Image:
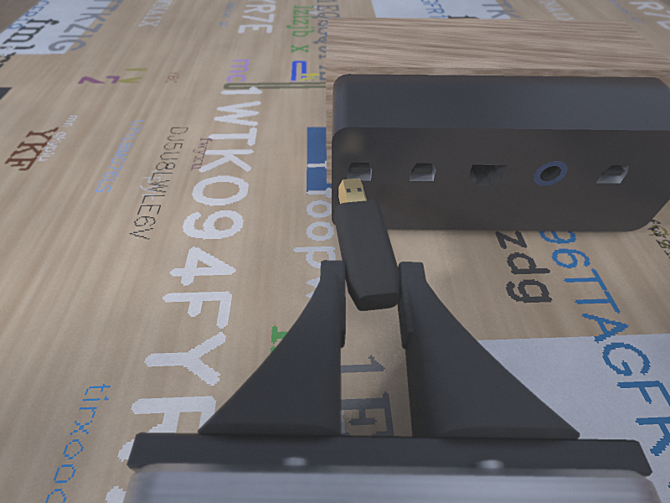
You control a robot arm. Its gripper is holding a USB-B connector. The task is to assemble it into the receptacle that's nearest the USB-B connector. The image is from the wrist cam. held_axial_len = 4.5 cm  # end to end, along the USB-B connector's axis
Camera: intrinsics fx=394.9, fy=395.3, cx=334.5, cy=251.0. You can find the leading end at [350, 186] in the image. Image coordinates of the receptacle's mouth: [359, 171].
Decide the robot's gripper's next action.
Tilt the USB-B connector's back end 8 degrees left and 2 degrees closer to the camera, pivoting on its leading end. Move the USB-B connector 3.3 mm right and 0.5 mm closer to the camera. Then push it straight in.

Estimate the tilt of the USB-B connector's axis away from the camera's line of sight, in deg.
44

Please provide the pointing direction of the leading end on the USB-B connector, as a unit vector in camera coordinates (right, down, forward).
[-0.14, -0.78, 0.61]

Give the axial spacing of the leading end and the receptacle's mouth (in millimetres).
7.0

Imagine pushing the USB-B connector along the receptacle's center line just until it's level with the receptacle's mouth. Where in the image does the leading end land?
[350, 173]

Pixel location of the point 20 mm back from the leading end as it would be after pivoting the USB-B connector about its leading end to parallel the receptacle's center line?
[351, 230]
